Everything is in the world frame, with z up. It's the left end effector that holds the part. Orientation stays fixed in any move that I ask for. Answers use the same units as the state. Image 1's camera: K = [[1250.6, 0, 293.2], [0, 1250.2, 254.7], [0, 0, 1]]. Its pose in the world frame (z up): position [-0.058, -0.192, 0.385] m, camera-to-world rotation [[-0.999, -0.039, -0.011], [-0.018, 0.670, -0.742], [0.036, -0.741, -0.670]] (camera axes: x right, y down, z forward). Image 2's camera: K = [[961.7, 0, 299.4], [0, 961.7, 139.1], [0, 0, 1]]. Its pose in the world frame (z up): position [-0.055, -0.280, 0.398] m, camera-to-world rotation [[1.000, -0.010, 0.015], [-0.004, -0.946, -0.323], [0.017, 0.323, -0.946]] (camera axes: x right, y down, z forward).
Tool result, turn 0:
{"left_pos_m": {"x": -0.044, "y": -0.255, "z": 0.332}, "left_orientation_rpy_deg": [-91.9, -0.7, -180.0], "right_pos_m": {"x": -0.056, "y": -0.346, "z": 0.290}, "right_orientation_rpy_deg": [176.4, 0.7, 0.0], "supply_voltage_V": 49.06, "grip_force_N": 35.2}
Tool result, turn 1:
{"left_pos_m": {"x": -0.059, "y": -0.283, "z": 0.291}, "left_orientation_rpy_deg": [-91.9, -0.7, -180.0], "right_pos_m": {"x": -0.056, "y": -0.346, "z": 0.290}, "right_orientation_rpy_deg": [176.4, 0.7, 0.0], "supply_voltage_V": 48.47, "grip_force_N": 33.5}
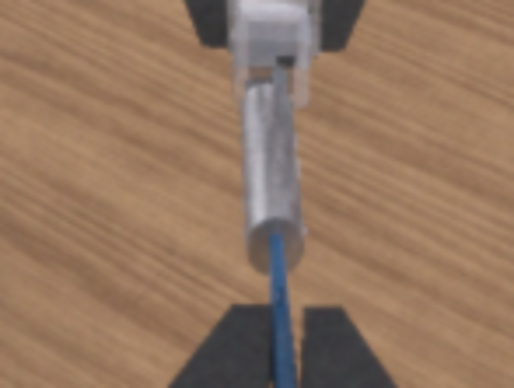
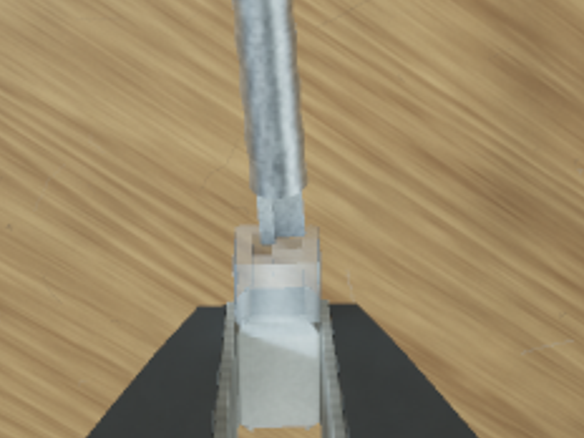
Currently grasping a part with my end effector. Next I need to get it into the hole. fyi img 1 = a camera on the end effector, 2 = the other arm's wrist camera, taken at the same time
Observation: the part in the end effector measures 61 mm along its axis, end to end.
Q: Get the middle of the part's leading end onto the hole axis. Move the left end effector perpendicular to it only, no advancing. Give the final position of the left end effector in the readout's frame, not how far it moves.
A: {"x": -0.060, "y": -0.283, "z": 0.292}
